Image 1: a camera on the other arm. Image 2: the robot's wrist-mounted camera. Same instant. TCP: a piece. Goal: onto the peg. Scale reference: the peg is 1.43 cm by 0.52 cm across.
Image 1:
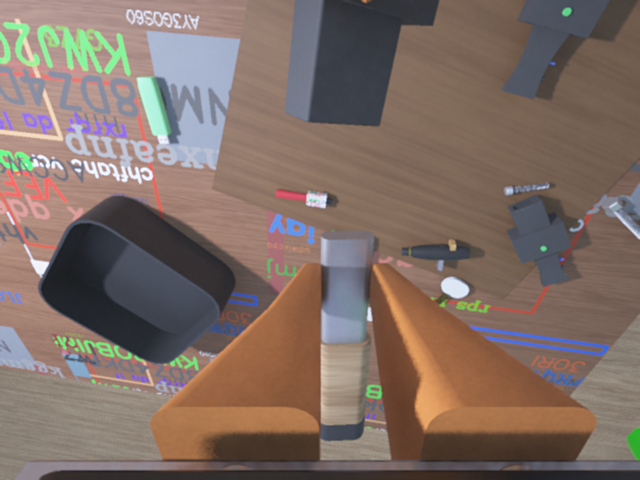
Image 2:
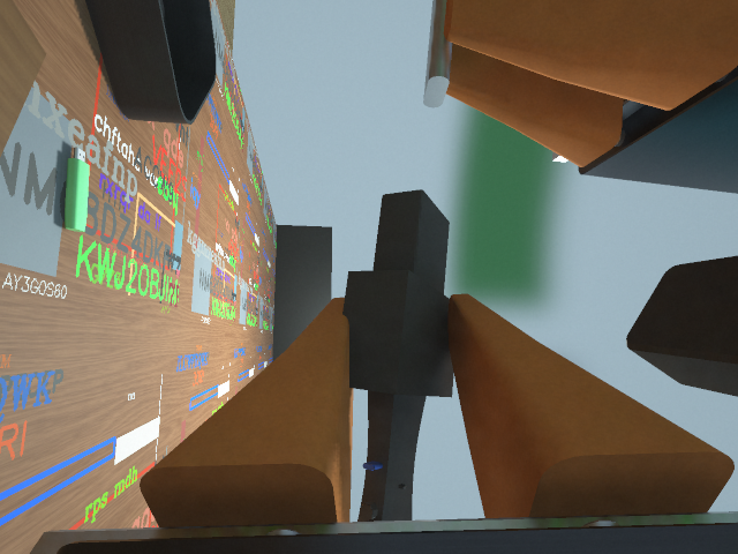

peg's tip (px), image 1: (347, 235)
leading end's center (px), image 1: (333, 119)
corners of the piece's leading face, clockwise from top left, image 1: (283, 112), (353, 117), (381, 127), (306, 122)
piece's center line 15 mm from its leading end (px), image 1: (344, 46)
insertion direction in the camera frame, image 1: [0.00, 0.88, 0.48]
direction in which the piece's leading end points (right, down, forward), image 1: [-0.15, 0.88, 0.45]
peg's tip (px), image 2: (435, 93)
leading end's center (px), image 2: (417, 208)
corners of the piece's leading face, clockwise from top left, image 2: (381, 194), (423, 188), (450, 222), (413, 225)
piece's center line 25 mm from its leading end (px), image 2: (408, 303)
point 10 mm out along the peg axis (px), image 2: (432, 130)
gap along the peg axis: 29.5 mm
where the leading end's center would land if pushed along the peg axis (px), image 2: (427, 101)
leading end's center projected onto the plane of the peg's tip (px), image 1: (331, 232)
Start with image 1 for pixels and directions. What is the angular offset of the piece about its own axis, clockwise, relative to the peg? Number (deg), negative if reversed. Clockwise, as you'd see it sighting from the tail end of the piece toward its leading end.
-29.5
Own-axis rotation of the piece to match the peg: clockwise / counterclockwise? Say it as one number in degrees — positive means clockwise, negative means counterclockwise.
29.5
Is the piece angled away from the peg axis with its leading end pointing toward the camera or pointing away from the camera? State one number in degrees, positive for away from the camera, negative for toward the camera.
-2.1
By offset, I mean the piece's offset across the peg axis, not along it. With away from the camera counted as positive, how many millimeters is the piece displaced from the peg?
1.1 mm
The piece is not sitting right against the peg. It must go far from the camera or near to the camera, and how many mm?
Near to the camera, by 1.1 mm.
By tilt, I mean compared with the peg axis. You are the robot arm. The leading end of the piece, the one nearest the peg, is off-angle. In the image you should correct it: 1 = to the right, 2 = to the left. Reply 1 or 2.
1
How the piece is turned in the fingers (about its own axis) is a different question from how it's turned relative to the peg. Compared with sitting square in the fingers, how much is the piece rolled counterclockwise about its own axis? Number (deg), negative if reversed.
28.3
